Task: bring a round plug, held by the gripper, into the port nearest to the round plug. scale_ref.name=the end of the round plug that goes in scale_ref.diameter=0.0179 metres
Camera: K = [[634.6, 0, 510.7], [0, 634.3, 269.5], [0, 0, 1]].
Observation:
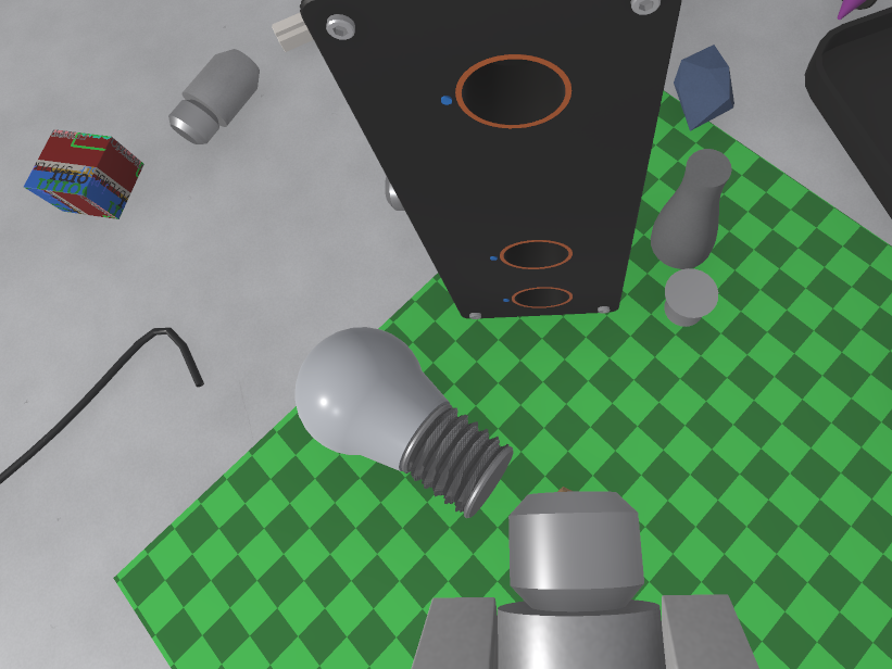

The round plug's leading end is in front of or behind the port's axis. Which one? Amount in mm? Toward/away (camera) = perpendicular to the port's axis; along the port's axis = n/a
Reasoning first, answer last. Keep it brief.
Tip at (571, 494), port at (513, 94)
Gap along the axis ≈ 66.9 mm
Pushed straight in, it lands at (550, 101)
Its miss has a component of 9.1 px away from the viewer
Scale that way ≈ 3.51 px/mm
Offset = 9.1 / 3.51 = 2.6 mm
=> 2.6 mm behind
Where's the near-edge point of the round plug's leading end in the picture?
(573, 491)
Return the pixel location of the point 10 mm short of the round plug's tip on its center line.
(576, 572)
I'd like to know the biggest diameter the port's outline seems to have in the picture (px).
104
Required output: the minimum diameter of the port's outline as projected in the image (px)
66
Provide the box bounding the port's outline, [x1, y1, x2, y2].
[461, 58, 565, 124]
